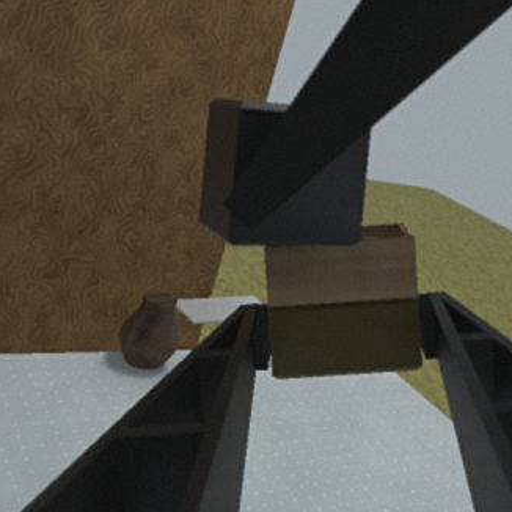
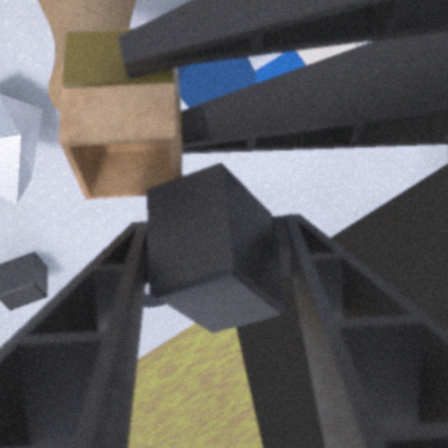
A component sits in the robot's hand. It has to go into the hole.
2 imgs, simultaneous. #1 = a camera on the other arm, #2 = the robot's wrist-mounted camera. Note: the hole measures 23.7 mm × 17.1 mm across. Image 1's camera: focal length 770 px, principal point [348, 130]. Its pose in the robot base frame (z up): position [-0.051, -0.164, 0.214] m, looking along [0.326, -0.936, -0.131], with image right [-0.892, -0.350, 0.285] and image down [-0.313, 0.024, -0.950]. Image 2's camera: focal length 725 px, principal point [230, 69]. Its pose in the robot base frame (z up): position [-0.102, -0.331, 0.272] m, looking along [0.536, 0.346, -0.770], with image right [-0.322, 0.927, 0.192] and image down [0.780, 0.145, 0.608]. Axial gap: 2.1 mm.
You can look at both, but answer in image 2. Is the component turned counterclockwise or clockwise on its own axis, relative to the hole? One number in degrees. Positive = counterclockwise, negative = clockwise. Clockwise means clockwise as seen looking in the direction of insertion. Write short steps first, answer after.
Across its leading end, its midline runs from [179, 208] to [243, 186]
Matched to the hole, that would run from [175, 201] to [247, 194]
So it's rolled about 25° counterclockwise
Answer: 25
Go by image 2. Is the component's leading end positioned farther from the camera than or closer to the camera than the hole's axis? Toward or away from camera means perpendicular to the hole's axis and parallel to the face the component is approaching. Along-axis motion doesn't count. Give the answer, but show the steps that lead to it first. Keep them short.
Image 2: leading end at [211, 197], hole at [126, 171]
Image 1: leading end at [277, 237], hole at [339, 233]
Let g be the gap along the axis, d the offset away from image 2's camera, and s the offset to the right in image 2
s ≈ 16.2 mm
In image 2 it looks 5.3 mm out along the axis: 0.92 g + 0.4 d - 0.03 s = 5.3
In image 1 it looks -10.4 mm across the axis (right is positive): -1.0 d - 0.06 s = -10.4
Solving: g = 2.2 mm, d = 9.4 mm
Answer: farther
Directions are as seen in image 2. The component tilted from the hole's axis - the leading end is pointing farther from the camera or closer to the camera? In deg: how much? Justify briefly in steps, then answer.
If it were straight, the component would be seen about 69° from end-on
It's seen about 60° from end-on
Its back end leans 69 - 60 = 9° closer to the camera, so its leading end points farther from the camera
Answer: 9 deg farther
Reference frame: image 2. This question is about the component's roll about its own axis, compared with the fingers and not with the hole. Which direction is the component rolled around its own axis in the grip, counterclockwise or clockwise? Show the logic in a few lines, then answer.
Across its leading end, its midline runs from [179, 208] to [243, 186]
Square in the fingers, that would run from [175, 201] to [247, 194]
So it's rolled about 26° counterclockwise
Answer: counterclockwise
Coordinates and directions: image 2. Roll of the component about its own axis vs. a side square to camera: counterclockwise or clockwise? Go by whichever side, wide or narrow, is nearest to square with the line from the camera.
counterclockwise
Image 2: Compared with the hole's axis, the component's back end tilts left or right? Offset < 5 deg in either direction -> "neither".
neither
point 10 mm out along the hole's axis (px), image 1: [335, 180]
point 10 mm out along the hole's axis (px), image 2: [125, 222]
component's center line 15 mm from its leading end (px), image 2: [217, 268]
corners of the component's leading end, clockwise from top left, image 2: [153, 186], [219, 162], [265, 208], [204, 228]
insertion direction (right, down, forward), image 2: [-0.06, -0.85, 0.52]
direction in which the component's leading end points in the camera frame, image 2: [-0.10, -0.76, 0.64]
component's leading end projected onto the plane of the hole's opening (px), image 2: [210, 187]
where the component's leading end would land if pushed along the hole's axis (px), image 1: [278, 249]
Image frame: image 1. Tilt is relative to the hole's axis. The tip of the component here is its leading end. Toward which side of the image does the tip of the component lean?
Left
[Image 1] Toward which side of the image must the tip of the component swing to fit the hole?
Right
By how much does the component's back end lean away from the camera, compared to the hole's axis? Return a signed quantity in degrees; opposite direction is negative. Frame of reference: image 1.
-2
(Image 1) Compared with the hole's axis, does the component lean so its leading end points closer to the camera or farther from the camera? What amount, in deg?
2 deg farther
